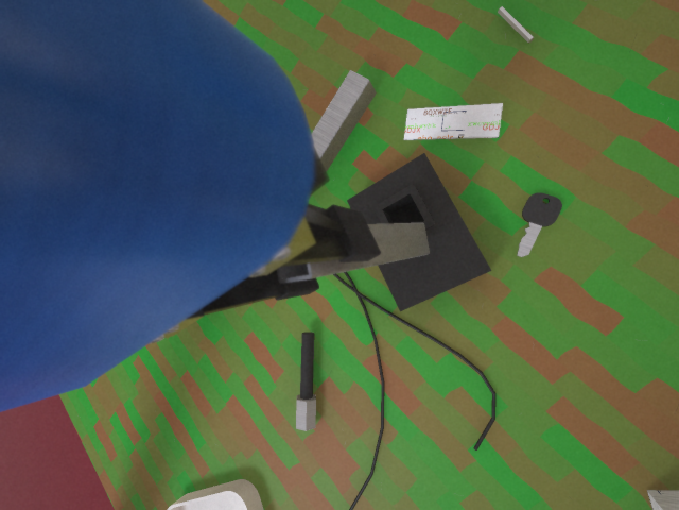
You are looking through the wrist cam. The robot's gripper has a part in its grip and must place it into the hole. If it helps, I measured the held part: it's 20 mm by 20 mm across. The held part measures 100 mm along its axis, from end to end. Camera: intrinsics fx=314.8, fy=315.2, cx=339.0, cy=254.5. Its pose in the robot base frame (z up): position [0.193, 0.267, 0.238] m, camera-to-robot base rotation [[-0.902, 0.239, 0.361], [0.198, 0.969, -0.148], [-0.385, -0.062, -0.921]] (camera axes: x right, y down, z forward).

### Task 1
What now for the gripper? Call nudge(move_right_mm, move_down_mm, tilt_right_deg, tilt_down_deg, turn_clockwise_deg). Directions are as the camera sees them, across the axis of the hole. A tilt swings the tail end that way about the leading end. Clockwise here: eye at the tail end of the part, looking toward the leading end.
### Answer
nudge(-8.2, -19.3, 18, -8, -18)
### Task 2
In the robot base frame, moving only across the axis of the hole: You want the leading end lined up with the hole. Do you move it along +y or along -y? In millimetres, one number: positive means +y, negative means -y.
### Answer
-20.6
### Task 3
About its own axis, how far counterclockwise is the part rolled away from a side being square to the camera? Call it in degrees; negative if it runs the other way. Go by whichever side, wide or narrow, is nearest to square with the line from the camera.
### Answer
4
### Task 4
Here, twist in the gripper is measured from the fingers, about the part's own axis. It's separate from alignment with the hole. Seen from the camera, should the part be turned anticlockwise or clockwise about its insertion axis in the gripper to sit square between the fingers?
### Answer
Anticlockwise
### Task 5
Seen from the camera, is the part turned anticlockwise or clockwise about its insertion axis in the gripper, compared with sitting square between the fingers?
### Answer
Clockwise
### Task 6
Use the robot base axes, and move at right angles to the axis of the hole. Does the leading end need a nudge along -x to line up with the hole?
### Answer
No
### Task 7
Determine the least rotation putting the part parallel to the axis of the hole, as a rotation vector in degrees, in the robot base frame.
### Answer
[4, -20, 0]
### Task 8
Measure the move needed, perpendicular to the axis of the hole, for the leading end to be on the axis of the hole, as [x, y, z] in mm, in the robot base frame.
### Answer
[3.9, -20.6, 0.0]
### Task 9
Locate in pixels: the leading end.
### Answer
(412,241)
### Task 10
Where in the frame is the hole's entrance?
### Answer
(402,215)
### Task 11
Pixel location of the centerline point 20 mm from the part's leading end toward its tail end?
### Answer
(396,243)
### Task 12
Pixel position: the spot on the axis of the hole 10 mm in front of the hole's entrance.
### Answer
(399,212)
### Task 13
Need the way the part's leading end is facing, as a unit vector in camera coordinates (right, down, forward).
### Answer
[0.65, -0.09, 0.75]
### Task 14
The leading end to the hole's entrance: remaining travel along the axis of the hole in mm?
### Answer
Can't tell exactly at this size: roughly 0 to 23 mm. A closer look would settle it.
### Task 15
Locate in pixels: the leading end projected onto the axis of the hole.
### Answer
(399,211)
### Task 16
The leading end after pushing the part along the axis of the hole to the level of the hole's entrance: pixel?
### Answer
(415,242)
